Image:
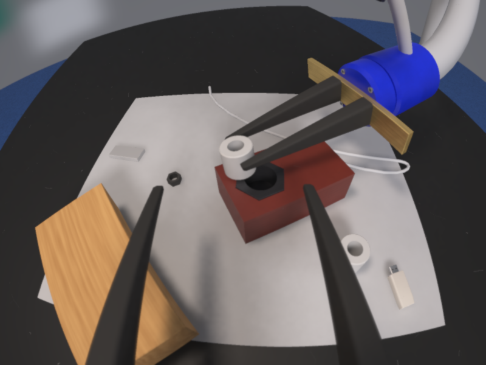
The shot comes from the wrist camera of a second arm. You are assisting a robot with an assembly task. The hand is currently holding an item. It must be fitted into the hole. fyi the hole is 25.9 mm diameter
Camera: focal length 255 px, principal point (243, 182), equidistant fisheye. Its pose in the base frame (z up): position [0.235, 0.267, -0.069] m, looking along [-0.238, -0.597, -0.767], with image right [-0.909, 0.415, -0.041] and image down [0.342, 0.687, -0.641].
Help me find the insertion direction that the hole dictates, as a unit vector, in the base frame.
[0.00, 0.00, -1.00]
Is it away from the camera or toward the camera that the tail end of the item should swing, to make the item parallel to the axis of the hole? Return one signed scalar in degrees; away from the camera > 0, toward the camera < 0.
-2
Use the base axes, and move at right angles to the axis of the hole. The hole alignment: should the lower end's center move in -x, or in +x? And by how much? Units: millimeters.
-x, 10.5 mm
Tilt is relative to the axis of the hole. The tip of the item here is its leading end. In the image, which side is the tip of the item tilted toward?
Right
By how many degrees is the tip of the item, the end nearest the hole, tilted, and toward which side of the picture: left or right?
6° to the right
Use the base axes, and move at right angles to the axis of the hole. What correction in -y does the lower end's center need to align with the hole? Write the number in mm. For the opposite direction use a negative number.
-15.0
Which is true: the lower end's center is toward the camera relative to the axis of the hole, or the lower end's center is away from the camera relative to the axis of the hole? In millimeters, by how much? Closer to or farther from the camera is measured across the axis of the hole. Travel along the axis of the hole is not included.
away, 9.3 mm
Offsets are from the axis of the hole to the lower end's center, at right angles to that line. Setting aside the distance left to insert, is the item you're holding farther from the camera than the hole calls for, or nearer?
Farther
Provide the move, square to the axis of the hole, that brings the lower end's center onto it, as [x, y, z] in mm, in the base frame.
[-10.5, 15.0, 0.0]
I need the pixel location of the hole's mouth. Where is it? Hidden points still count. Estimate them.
(260, 177)
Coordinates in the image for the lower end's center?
(240, 168)
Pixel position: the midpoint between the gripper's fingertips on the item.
(233, 154)
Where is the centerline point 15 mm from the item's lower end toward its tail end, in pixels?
(237, 154)
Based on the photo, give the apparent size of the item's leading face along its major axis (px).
32 px
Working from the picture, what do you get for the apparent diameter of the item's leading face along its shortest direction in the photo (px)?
22 px
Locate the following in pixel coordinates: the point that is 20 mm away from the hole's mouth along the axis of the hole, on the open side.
(260, 159)
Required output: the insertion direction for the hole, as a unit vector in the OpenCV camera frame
[0.04, 0.64, 0.77]
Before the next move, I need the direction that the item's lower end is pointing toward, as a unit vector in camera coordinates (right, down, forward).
[0.14, 0.66, 0.74]
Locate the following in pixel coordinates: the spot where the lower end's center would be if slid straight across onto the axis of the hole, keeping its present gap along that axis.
(260, 176)
